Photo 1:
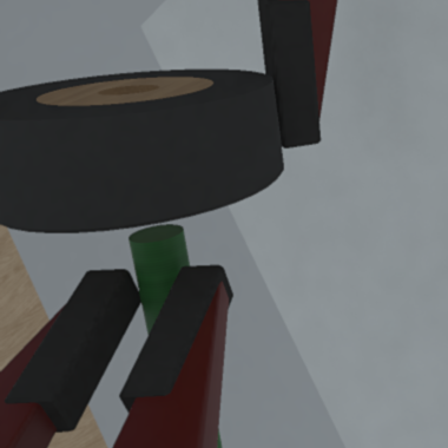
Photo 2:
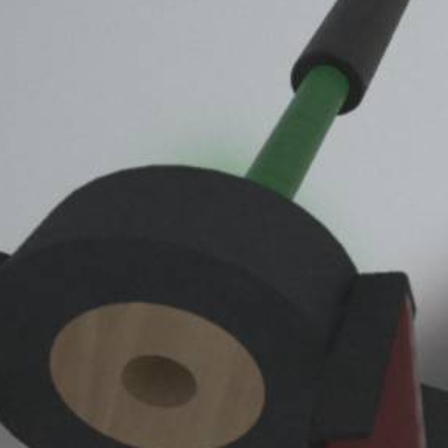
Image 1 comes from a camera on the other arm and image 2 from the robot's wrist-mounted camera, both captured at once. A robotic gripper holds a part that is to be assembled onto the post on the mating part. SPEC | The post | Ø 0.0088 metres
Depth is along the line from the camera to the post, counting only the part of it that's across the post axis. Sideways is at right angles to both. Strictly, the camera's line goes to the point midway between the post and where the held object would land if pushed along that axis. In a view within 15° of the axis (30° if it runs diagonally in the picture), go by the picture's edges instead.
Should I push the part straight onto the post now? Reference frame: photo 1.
Yes. It's lined up and straight, so slide it straight on.
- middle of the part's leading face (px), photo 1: [147, 185]
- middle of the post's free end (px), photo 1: [156, 233]
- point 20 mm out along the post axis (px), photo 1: [135, 123]
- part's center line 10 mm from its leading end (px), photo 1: [136, 130]
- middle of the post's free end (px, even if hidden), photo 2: [228, 260]
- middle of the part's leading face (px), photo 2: [207, 297]
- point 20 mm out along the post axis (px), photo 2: [176, 351]
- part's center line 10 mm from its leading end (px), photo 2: [180, 345]
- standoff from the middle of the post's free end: 8.8 mm
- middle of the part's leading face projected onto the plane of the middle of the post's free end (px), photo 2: [228, 260]
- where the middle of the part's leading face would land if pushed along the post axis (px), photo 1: [156, 233]
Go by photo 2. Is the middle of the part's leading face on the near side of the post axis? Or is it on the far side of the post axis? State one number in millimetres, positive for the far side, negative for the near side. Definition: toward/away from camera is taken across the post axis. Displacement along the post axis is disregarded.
0.0
